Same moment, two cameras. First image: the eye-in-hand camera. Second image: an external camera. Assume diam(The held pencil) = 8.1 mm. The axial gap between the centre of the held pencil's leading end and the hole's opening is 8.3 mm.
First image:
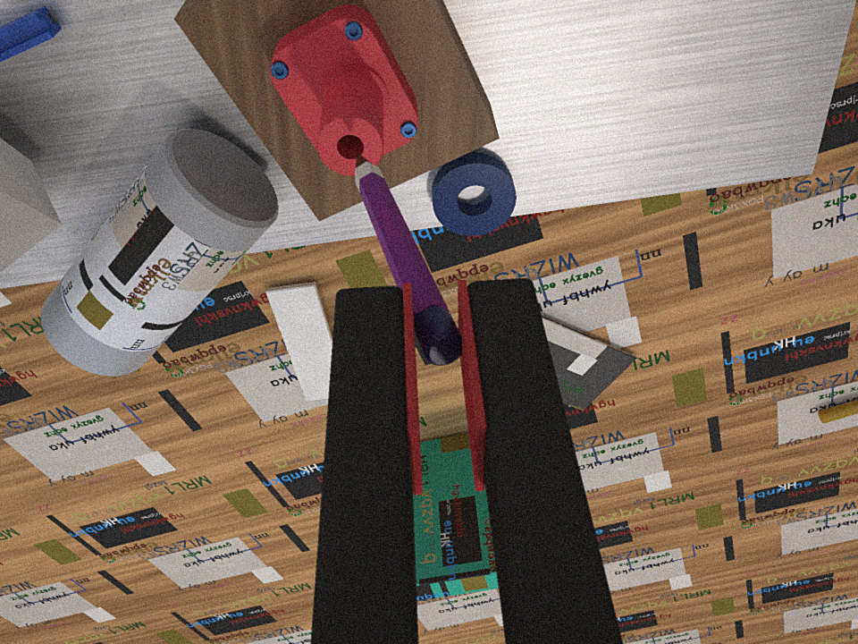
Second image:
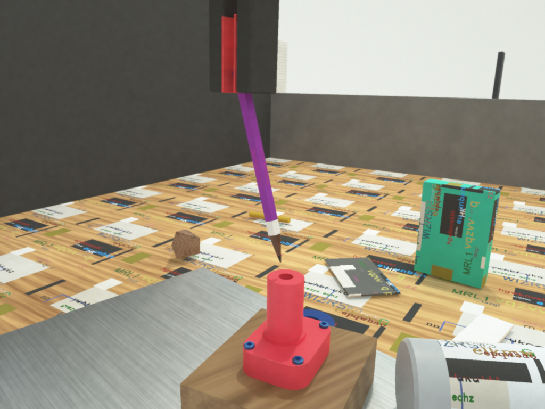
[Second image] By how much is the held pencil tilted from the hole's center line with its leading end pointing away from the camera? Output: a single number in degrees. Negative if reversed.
-4
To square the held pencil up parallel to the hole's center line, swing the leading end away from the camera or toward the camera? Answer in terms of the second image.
Away
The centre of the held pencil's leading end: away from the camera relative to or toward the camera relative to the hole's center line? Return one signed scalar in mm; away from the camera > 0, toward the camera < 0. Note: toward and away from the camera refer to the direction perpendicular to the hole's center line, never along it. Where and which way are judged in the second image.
0.9
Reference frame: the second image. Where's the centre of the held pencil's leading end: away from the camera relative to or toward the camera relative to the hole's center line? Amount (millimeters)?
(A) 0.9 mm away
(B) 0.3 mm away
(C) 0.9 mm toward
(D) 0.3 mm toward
A
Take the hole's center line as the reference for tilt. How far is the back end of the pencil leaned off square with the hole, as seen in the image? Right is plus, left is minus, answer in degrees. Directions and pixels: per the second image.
-13°
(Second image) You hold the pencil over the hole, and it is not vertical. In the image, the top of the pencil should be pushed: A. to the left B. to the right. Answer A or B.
B
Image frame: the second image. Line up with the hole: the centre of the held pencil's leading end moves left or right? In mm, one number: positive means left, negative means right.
-3.2
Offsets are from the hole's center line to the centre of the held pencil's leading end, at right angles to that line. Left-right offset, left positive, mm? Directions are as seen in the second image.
3.2 mm
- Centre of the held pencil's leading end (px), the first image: [357, 154]
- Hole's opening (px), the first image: [350, 147]
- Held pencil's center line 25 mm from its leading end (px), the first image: [371, 184]
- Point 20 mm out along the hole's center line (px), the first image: [348, 178]
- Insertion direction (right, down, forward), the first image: [-0.05, -0.66, 0.75]
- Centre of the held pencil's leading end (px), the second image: [280, 262]
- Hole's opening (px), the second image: [285, 276]
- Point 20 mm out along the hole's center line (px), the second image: [286, 243]
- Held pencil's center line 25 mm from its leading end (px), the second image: [271, 220]
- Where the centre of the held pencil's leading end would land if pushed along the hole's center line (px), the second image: [280, 275]
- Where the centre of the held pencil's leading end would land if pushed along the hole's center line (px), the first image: [358, 141]
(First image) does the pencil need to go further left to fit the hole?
yes
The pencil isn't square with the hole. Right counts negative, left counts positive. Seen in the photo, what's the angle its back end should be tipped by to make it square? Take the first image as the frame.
10°
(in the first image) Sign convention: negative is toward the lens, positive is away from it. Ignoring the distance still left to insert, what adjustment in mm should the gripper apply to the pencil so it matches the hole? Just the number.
2.2
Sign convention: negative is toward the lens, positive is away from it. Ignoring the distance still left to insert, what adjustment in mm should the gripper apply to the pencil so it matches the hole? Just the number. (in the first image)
2.2
